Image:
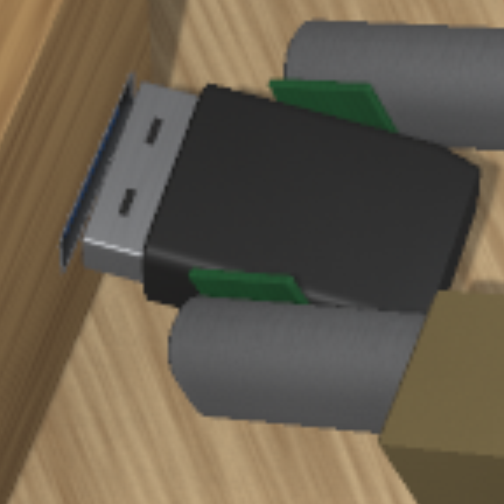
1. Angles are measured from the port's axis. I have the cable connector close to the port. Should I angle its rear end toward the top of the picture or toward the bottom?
Bottom

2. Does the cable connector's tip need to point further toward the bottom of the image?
No

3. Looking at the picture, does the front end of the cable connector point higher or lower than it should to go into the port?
lower
